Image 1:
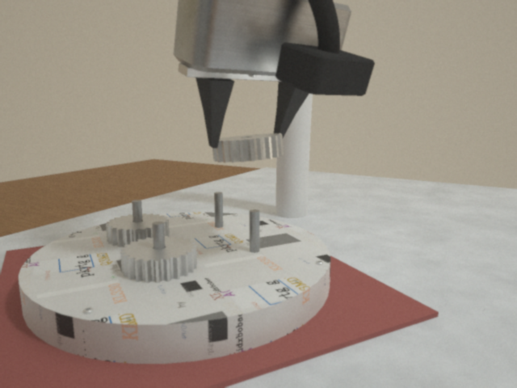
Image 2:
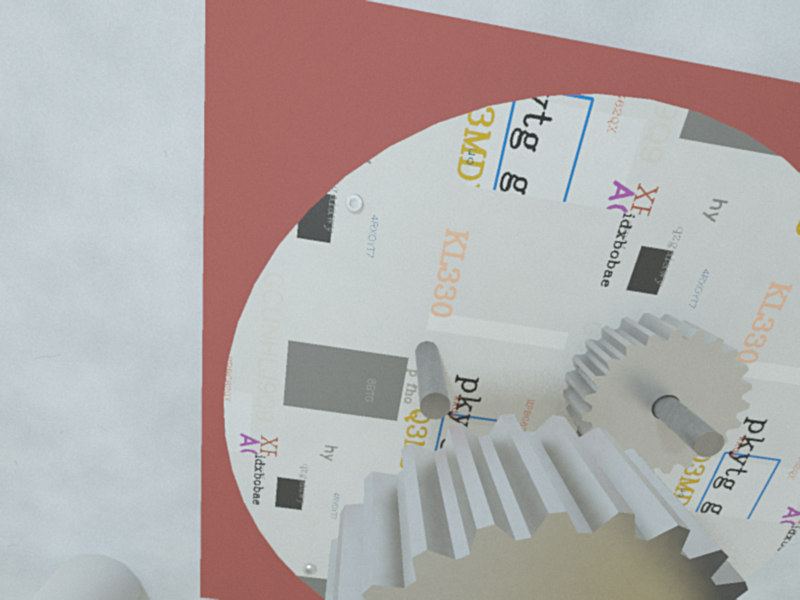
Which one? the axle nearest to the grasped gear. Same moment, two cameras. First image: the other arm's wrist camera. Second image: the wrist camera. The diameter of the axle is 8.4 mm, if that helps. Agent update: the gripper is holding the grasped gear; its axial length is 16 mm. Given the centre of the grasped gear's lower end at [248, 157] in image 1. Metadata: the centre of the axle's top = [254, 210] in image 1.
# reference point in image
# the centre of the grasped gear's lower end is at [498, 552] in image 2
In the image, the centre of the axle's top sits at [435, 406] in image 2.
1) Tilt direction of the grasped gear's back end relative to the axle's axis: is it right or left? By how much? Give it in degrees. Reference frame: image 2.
right, 3 degrees
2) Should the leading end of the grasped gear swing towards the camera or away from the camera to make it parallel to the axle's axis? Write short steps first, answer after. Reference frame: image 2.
If it were straight, the grasped gear would be seen about 51° from end-on
It's seen about 56° from end-on
Its back end leans 56 - 51 = 5° away from the camera, so its leading end points towards the camera
Answer: away
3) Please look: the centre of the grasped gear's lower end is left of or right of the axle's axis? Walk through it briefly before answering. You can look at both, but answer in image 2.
Leading end at [498, 552], axle at [435, 406]
Gap along the axis ≈ 44.1 mm
Pushed straight on, it lands at [459, 402]
Its miss has a component of 24.4 px right
Scale that way ≈ 3.69 px/mm
Offset = 24.4 / 3.69 = 6.6 mm
Answer: right
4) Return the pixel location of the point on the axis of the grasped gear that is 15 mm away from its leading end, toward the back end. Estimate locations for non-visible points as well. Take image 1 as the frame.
[246, 138]
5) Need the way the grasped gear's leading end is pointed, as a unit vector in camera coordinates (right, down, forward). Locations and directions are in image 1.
[0.09, 0.98, 0.20]
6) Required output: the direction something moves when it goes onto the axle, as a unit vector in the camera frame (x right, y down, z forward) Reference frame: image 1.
[0.00, 0.98, 0.21]
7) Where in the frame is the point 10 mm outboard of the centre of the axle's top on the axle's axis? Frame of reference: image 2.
[438, 428]
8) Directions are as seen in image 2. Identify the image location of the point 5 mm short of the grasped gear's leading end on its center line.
[508, 583]
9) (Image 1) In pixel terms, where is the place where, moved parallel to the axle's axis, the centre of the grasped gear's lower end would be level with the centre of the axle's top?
[248, 212]
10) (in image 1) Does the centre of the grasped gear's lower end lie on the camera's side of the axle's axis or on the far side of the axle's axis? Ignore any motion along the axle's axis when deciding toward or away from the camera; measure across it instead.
camera's side
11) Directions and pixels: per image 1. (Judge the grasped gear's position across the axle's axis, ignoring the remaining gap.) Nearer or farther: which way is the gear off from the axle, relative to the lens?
Nearer
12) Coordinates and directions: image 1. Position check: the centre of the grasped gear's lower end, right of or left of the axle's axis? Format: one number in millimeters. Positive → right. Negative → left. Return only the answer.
-4.7
